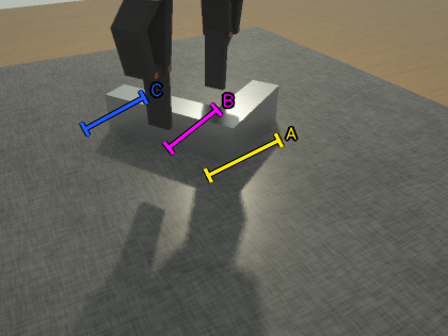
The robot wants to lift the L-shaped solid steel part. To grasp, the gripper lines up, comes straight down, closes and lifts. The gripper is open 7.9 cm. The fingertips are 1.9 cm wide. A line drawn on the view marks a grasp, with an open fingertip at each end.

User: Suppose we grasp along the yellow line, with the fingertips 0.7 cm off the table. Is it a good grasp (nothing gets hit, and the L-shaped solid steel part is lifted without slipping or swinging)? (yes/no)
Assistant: no
